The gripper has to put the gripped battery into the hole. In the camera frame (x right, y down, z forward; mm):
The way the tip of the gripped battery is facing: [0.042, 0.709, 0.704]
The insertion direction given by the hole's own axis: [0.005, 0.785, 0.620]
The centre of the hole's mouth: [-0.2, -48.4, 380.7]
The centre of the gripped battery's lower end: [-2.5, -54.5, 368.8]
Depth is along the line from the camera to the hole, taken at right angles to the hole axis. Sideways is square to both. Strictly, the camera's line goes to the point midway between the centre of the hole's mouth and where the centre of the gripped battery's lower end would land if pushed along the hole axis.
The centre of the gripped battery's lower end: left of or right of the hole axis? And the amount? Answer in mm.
left, 2.2 mm
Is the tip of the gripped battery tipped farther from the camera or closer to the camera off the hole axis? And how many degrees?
farther, 6°
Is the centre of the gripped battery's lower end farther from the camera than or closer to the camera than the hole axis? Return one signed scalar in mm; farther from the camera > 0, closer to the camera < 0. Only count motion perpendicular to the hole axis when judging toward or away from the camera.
-5.6
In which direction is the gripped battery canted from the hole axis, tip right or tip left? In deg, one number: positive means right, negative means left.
+2
